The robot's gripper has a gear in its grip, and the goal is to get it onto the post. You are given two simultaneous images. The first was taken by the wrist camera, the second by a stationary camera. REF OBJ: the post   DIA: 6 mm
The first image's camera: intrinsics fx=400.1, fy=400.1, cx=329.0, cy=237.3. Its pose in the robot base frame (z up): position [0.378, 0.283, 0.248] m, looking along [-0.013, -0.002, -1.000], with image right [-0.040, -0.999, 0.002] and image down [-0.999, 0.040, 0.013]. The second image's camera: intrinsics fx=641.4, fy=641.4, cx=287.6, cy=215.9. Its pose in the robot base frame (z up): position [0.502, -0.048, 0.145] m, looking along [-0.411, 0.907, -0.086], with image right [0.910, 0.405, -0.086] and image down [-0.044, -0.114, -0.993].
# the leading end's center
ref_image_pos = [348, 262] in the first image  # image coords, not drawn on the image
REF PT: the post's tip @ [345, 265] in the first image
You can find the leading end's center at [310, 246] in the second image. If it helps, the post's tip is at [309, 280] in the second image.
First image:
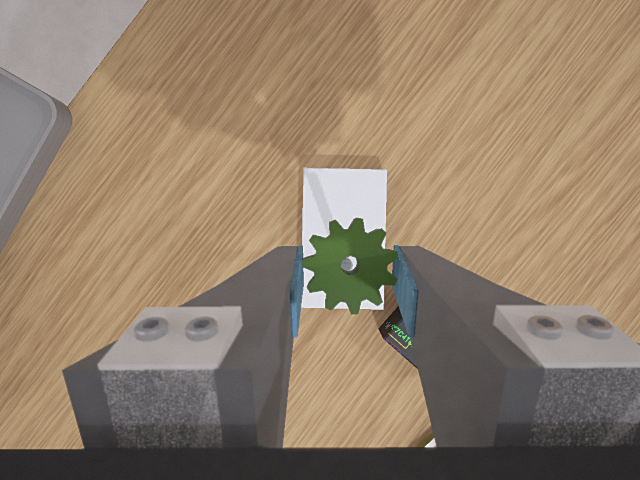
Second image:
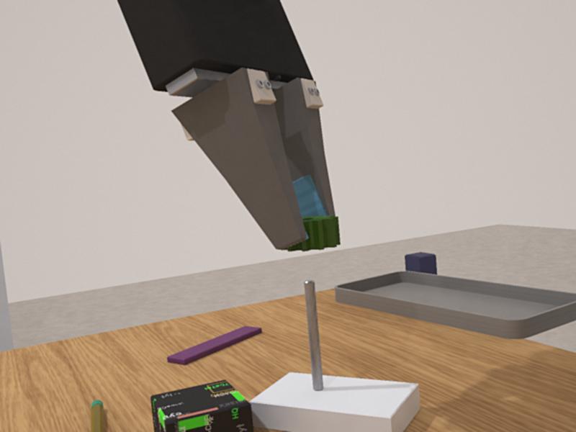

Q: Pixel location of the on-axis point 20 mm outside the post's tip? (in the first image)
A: [348, 269]
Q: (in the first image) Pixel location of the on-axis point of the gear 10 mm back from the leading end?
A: [349, 264]
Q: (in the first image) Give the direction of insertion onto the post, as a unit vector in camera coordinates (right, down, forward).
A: [0.00, -0.01, 1.00]
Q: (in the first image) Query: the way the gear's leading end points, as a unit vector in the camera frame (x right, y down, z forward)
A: [0.00, -0.01, 1.00]
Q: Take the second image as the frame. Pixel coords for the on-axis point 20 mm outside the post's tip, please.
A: [306, 245]
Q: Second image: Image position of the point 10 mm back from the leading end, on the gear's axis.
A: [309, 228]
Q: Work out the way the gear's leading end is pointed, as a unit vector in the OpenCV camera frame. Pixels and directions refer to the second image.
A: [0.09, 0.99, 0.09]
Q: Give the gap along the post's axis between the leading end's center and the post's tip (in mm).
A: 19.0 mm
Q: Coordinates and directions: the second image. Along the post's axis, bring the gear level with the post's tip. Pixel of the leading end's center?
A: [313, 280]
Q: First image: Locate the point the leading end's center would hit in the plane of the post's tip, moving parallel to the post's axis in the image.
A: [345, 259]
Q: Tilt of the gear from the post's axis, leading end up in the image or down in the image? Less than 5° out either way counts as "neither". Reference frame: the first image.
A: neither
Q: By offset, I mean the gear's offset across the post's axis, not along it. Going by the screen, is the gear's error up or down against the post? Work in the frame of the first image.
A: The error is up on the screen.
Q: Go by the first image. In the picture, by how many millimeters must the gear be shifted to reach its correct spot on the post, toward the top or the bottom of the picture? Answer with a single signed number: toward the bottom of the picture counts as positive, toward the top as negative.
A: +2.6 mm
